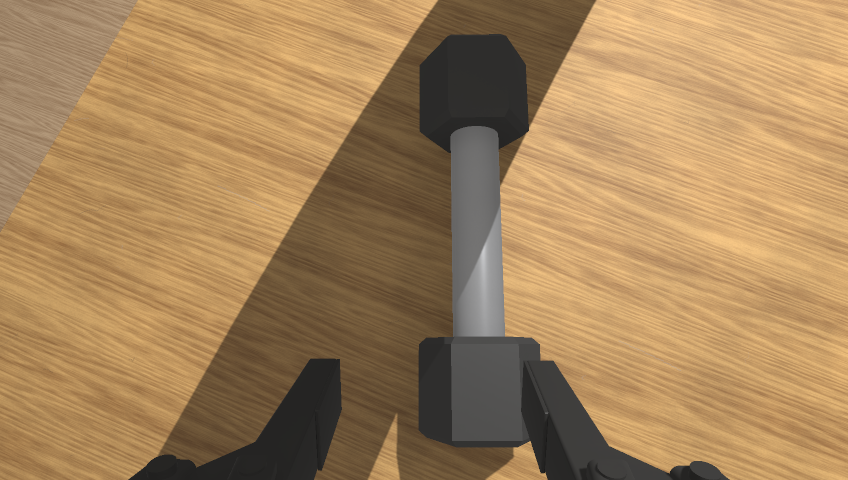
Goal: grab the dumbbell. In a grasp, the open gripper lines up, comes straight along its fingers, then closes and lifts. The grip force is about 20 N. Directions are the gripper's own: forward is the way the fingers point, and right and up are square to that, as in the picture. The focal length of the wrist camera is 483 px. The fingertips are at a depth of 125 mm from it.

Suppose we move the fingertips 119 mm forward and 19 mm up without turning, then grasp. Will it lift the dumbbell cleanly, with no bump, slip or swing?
No.
